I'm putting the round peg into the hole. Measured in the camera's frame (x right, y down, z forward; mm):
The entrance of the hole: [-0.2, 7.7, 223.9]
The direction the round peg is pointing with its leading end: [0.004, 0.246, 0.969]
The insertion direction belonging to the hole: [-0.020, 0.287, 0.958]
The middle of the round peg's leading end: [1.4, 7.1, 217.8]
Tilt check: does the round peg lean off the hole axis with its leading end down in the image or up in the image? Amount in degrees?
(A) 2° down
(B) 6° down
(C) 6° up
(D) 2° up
D

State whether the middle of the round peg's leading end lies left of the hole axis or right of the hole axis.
right

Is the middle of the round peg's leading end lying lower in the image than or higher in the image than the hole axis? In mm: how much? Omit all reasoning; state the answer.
lower, 1.2 mm

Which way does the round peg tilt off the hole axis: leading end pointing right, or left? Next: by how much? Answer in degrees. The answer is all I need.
right, 1°
